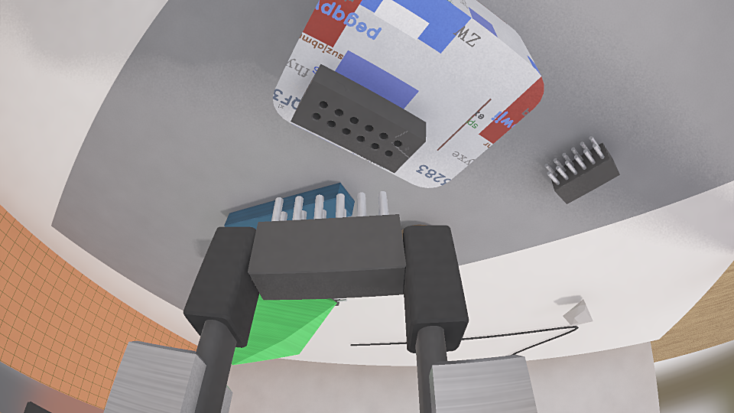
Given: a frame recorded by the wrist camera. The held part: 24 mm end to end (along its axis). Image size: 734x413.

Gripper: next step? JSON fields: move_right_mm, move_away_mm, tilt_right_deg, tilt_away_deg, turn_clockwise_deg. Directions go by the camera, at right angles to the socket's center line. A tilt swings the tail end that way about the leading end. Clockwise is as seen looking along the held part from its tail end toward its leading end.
{"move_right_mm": 2.2, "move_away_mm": -1.5, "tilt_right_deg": -8, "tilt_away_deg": 8, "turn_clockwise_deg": 32}
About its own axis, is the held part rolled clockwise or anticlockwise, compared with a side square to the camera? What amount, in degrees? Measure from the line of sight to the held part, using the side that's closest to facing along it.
Anticlockwise, 8°
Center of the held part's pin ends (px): (331,204)
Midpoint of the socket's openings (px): (357,130)
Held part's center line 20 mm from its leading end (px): (328,271)
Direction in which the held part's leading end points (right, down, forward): [-0.05, -0.71, 0.70]
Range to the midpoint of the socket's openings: 10.6 cm
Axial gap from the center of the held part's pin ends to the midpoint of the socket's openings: 28 mm
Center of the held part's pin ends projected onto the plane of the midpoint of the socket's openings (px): (349,132)
